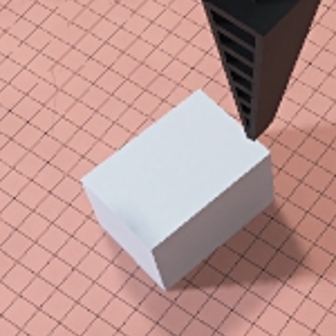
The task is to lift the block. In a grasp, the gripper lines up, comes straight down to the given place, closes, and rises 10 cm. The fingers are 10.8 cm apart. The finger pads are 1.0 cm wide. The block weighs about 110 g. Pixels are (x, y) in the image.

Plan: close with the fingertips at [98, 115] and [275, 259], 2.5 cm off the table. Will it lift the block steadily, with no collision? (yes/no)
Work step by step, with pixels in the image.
Way in: clear.
The fingers overlap it by 1.6 cm from their tips.
Width at the pads: 4.6 cm
Once gripped, the pads press on it head-on.
Weight: about 110 g
Center of mass: [182, 190], 0.1 cm horizontally from the middle of where it's gripped
The pads can hold that.
Answer: yes
